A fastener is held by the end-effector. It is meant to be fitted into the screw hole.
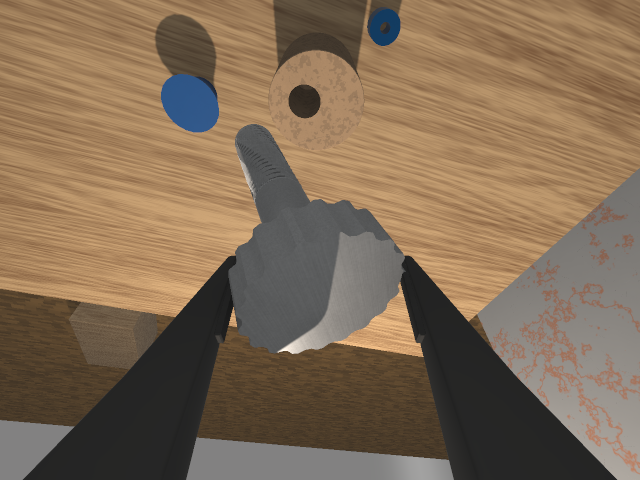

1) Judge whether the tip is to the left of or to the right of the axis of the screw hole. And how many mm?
21.8 mm left
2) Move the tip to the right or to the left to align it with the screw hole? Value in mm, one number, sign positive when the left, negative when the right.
-21.8
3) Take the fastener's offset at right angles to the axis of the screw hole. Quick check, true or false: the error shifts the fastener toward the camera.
False
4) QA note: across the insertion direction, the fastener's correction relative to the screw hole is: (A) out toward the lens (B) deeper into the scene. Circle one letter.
A
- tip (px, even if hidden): (253, 142)
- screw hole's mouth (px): (304, 101)
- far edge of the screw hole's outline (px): (299, 117)
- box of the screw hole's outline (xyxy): [288, 84, 320, 118]
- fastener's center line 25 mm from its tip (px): (263, 164)
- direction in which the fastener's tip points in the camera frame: [-0.34, -0.63, 0.70]
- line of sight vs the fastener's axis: 24 deg
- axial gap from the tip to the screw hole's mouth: 53.6 mm
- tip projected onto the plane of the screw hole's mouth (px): (267, 107)
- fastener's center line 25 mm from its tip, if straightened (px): (244, 165)
